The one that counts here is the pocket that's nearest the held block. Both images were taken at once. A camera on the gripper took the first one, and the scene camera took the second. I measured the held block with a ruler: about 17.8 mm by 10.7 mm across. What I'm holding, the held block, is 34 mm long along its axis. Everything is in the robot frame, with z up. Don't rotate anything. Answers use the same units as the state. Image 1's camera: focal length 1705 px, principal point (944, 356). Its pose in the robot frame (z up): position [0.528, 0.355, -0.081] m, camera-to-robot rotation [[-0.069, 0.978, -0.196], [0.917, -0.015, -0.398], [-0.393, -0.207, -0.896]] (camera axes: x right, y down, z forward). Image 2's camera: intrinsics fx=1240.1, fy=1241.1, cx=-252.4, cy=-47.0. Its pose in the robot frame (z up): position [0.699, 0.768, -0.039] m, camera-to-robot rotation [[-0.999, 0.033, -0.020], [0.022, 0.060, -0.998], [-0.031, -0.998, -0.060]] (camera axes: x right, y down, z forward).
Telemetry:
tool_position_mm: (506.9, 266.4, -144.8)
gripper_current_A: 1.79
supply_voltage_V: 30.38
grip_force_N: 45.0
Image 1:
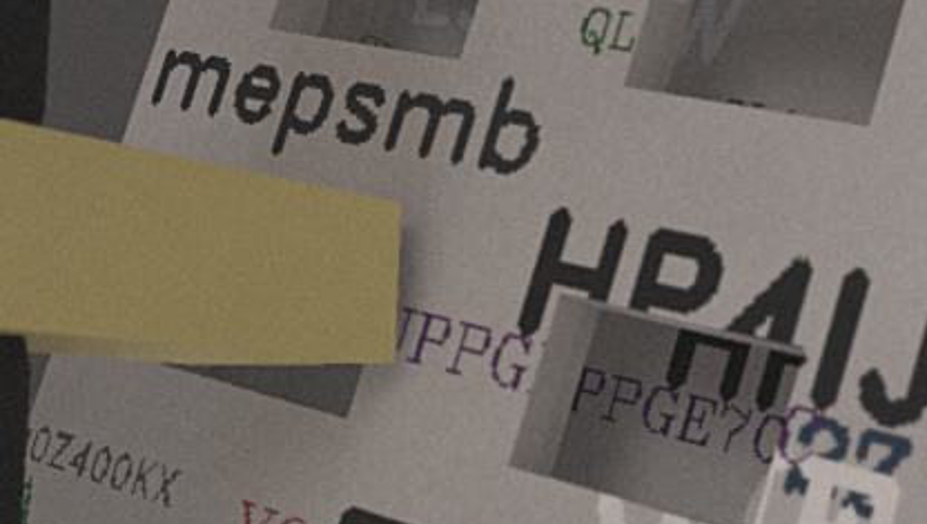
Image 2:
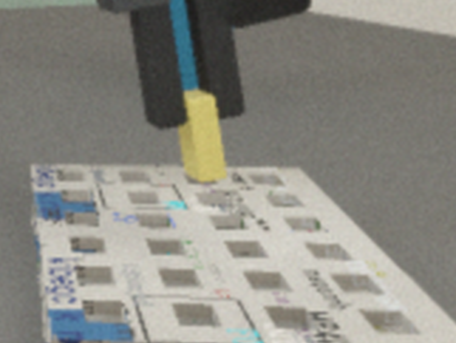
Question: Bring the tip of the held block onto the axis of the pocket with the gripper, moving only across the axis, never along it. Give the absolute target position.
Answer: (508.0, 262.3, -144.8)

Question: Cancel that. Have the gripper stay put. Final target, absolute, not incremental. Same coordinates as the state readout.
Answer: (506.9, 266.4, -144.8)
